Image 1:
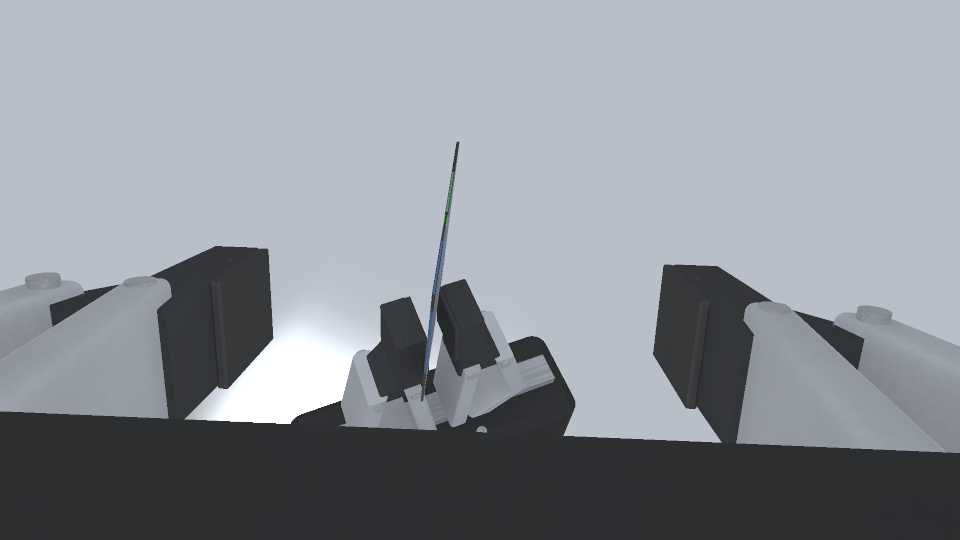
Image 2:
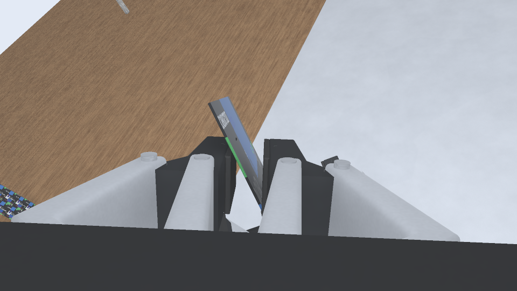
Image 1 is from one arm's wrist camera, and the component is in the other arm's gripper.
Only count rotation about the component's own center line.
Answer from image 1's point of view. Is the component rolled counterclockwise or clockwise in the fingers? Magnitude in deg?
Clockwise, 28°
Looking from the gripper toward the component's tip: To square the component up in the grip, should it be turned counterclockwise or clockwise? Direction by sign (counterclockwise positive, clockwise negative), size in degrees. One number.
-28
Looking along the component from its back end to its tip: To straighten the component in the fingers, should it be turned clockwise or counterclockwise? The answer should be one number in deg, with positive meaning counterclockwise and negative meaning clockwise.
-28
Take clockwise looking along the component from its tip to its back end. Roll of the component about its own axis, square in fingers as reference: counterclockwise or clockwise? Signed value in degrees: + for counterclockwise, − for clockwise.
-28
